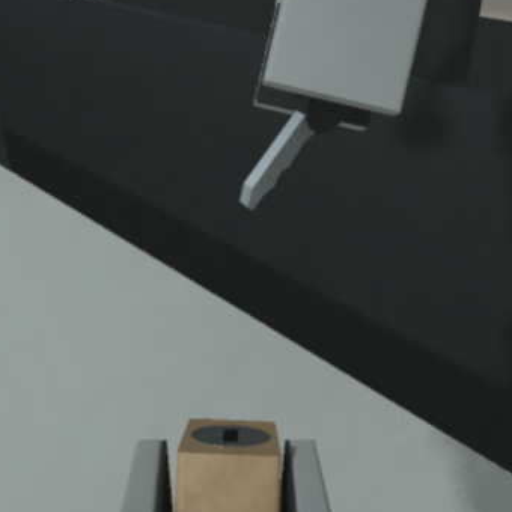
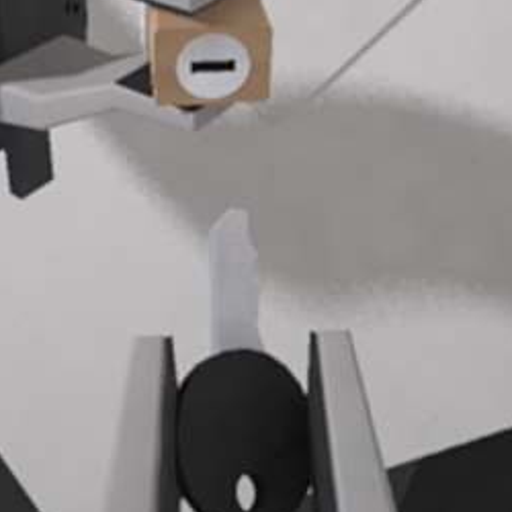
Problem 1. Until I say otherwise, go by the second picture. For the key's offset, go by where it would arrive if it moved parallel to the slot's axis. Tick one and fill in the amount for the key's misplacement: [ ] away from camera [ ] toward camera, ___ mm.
Away from camera, 1.4 mm

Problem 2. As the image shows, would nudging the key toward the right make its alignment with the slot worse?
No

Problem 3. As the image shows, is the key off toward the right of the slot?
No

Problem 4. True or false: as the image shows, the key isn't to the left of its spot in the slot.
False

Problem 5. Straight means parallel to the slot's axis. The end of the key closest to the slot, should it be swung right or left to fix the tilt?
It should be swung left.

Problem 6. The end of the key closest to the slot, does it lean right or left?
It leans right.

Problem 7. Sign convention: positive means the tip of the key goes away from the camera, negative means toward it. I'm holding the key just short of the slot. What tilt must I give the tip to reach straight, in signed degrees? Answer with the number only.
33

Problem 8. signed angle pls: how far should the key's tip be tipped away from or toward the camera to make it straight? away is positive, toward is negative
+33°

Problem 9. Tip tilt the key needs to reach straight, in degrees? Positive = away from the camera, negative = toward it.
+33°
